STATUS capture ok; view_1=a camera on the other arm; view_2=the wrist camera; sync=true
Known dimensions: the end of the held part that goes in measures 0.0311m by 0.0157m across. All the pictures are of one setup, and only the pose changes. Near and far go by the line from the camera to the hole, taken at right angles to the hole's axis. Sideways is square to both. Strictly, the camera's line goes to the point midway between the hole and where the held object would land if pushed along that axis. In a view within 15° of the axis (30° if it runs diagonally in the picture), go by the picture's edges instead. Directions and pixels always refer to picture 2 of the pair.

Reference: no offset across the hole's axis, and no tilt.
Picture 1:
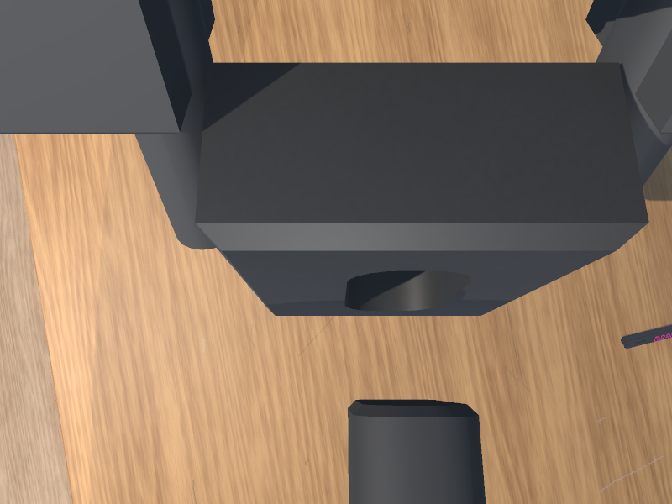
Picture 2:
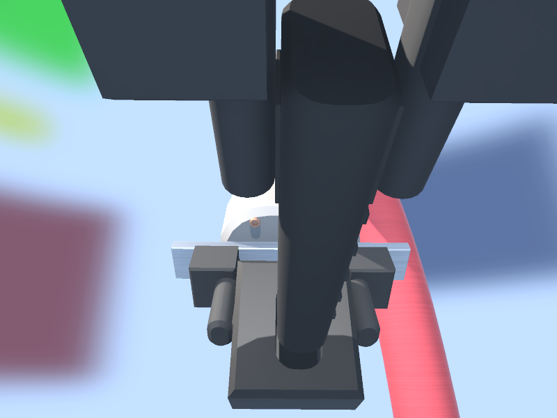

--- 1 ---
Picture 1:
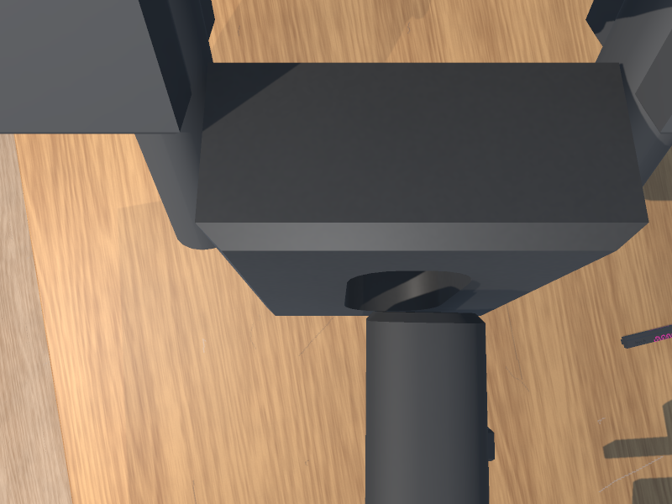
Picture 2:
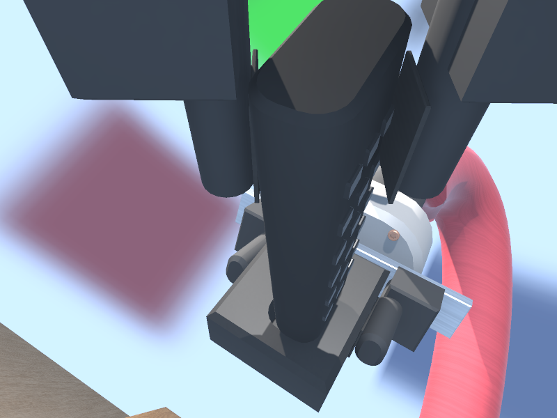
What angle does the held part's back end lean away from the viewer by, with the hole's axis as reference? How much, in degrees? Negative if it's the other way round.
-8
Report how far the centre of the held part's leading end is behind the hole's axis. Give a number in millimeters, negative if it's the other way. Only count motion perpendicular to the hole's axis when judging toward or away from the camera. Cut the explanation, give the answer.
-2.3
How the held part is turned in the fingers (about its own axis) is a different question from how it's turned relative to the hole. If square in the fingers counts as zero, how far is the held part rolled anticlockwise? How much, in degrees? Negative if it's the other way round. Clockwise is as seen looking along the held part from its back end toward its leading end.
-29

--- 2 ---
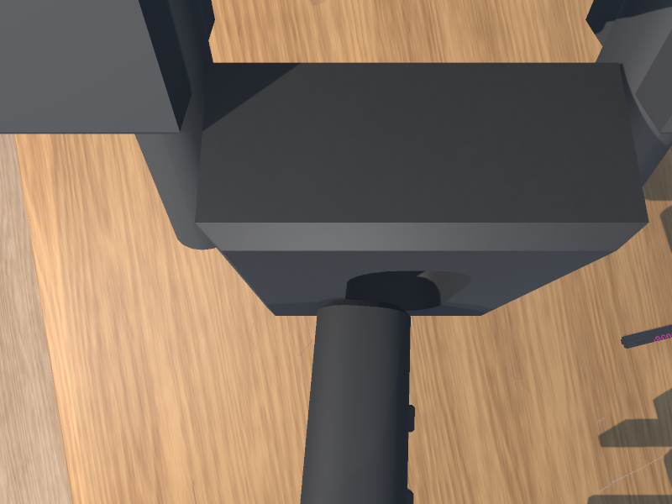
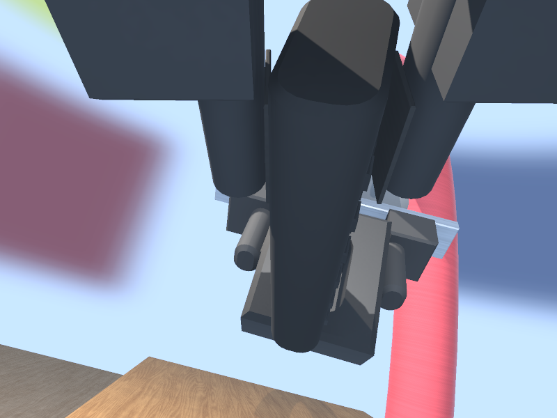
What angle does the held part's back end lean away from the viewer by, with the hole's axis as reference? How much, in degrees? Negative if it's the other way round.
4
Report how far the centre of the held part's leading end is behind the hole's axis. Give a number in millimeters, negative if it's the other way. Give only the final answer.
-17.2
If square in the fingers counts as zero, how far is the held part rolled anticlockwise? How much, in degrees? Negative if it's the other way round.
-15

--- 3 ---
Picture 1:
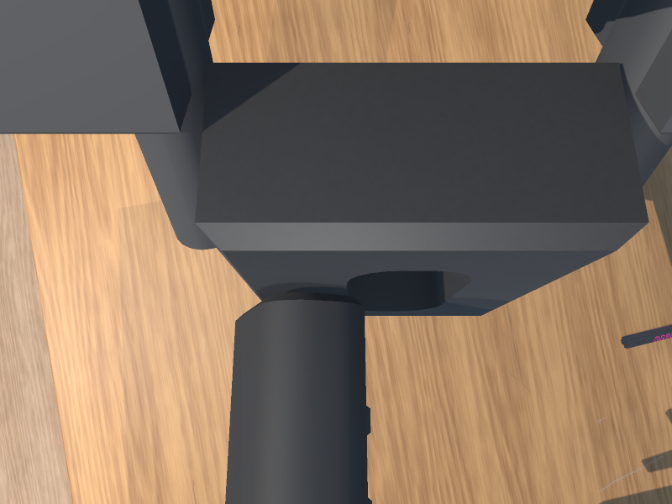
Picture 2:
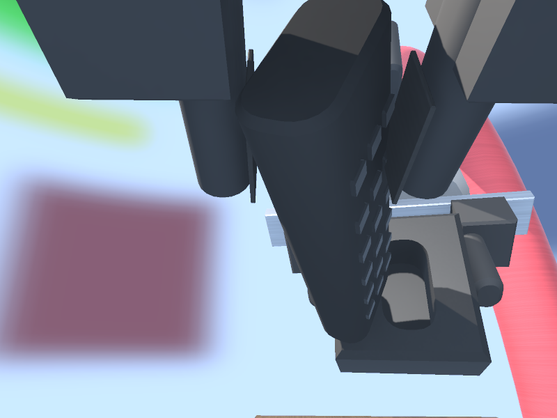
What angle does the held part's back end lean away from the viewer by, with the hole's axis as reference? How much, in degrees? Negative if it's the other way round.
0
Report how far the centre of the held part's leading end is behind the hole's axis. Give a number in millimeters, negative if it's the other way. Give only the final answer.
-6.4
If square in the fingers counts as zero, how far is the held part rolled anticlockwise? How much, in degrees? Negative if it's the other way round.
-25

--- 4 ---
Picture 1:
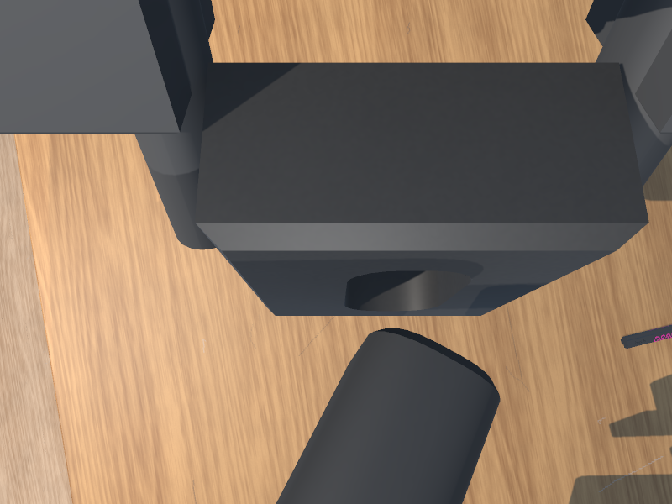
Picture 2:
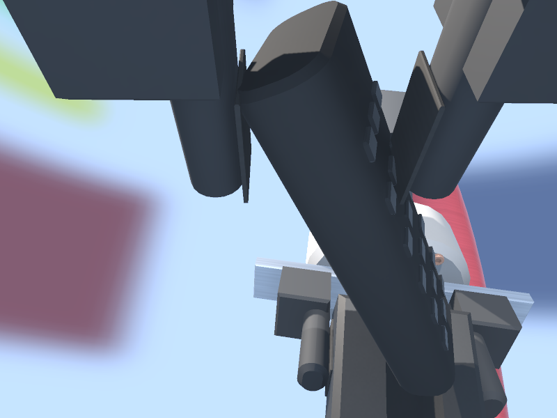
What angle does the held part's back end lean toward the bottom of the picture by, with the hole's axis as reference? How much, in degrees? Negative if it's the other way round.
-13
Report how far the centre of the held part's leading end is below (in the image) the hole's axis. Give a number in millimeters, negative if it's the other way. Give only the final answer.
-8.4
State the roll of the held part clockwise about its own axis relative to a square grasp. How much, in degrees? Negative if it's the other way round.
15
